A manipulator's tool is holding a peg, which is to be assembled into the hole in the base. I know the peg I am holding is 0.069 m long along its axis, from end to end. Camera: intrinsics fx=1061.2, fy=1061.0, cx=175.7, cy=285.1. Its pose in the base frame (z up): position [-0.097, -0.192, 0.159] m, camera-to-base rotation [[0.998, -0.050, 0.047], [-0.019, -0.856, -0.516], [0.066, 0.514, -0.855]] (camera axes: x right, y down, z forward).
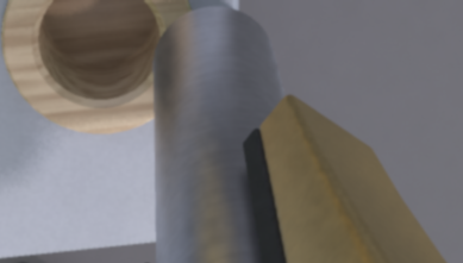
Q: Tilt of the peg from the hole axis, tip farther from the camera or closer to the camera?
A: closer

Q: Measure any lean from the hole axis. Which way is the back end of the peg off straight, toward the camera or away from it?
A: Away from the camera, by 3°.

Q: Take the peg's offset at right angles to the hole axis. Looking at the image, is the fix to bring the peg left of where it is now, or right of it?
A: The fix is to bring it left.

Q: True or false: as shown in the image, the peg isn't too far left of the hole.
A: True

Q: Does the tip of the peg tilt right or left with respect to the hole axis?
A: right

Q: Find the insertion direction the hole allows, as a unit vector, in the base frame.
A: [0.00, 0.00, -1.00]

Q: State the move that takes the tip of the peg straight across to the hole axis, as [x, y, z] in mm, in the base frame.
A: [-15.0, 2.0, 0.0]

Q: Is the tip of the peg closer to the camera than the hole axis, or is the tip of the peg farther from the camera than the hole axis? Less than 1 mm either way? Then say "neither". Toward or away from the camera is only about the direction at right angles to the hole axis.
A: farther

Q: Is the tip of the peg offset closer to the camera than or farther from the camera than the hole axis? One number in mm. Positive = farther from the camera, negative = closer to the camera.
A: 3.8

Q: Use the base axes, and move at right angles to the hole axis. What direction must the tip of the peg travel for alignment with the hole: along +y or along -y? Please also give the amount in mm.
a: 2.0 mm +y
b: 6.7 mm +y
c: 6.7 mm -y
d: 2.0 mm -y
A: a

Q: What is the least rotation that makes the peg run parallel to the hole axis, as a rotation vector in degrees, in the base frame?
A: [-4, 2, 0]
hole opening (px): (99, 44)
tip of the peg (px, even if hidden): (213, 62)
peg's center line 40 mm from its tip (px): (234, 216)
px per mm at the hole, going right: 7.5
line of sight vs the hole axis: 18°
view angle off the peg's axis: 23°
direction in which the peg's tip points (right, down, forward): [-0.02, -0.57, 0.82]
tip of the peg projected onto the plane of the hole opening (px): (211, 54)
